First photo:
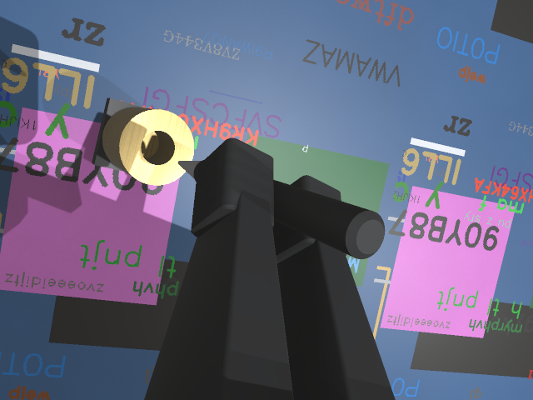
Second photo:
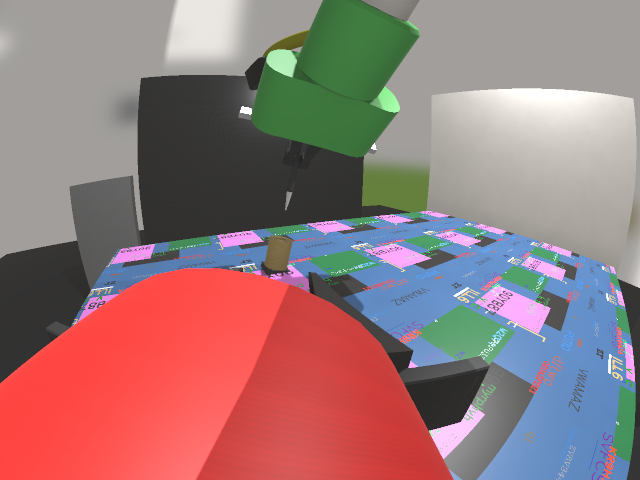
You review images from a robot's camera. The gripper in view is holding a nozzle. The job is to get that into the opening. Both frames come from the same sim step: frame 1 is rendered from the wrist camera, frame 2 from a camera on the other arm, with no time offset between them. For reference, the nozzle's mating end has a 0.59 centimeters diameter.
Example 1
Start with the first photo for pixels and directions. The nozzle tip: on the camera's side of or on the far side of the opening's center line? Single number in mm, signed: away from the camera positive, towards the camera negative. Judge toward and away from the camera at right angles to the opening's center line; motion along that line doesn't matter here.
-2.2
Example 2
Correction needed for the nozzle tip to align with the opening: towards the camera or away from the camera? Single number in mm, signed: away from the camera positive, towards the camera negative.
2.2
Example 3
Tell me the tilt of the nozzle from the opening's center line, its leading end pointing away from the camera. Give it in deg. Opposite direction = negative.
0
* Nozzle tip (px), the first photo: [179, 162]
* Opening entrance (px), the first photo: [158, 148]
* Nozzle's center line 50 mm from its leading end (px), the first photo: [264, 195]
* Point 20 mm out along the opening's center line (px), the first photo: [176, 154]
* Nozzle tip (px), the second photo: [285, 210]
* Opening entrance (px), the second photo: [281, 238]
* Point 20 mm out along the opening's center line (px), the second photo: [284, 220]
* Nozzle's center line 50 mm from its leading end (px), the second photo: [296, 163]
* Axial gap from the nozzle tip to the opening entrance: 31.4 mm
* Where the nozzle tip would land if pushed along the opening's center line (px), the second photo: [279, 239]
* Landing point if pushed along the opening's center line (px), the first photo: [150, 151]
